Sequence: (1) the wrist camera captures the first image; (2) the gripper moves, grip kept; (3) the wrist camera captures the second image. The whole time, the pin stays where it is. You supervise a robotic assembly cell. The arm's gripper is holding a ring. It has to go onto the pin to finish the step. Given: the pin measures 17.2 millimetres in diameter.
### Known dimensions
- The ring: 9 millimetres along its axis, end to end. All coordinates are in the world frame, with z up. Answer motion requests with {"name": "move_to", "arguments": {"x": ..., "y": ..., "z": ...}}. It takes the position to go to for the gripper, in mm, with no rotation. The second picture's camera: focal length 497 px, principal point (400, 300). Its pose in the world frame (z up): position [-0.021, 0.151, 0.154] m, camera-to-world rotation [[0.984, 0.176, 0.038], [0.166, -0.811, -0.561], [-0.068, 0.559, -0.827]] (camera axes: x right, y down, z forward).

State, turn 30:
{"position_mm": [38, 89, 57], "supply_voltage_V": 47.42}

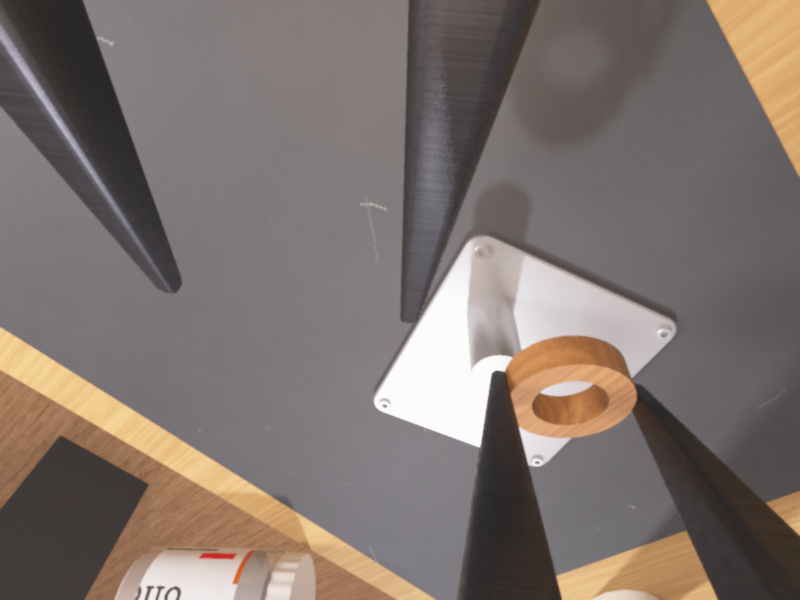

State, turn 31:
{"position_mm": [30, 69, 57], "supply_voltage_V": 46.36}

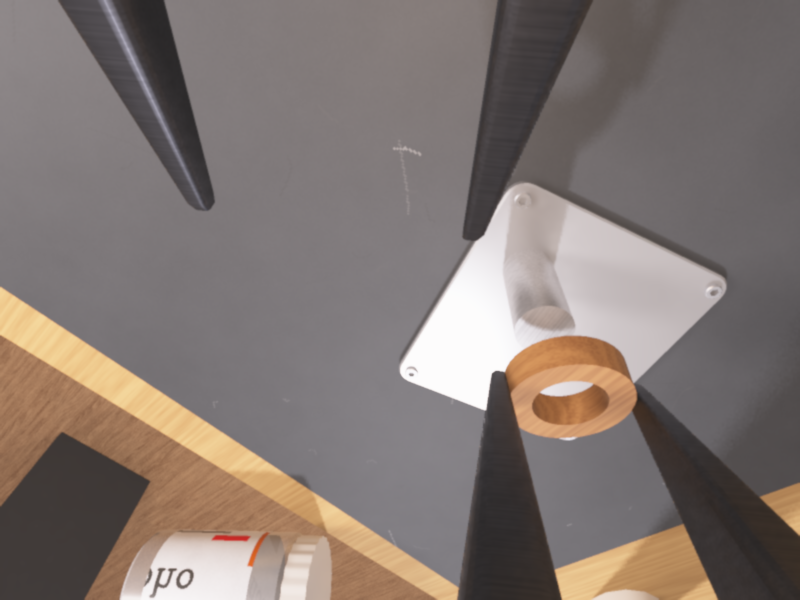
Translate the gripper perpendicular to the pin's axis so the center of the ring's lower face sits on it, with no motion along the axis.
{"name": "move_to", "arguments": {"x": 28, "y": 70, "z": 57}}
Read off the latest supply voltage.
46.36 V
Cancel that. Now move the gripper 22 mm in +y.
{"name": "move_to", "arguments": {"x": 30, "y": 91, "z": 57}}
